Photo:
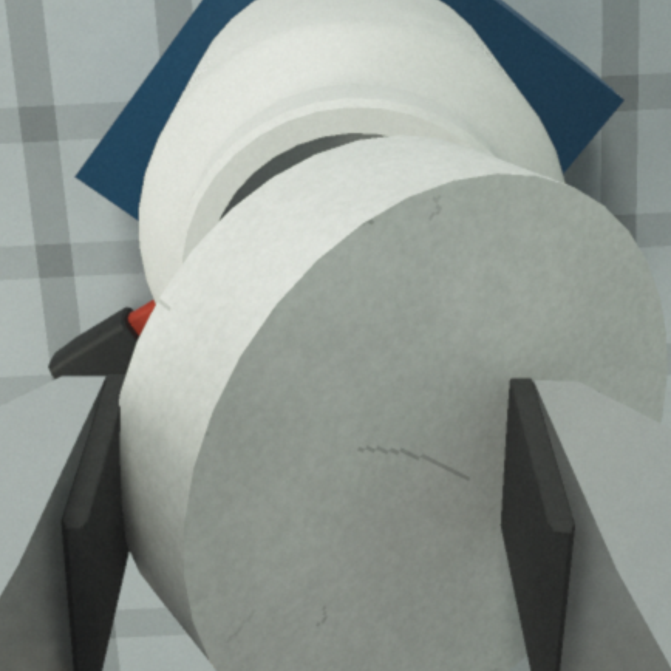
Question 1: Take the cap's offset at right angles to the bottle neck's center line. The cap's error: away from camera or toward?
Toward the camera.
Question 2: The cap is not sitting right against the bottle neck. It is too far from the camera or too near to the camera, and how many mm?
Too near to the camera, by 3.2 mm.
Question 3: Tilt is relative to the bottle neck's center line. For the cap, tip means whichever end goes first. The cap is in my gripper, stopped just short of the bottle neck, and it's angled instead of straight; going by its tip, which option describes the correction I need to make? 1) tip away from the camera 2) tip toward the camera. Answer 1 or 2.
1
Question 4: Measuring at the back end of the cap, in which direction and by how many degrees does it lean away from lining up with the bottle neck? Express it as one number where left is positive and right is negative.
-32.1°
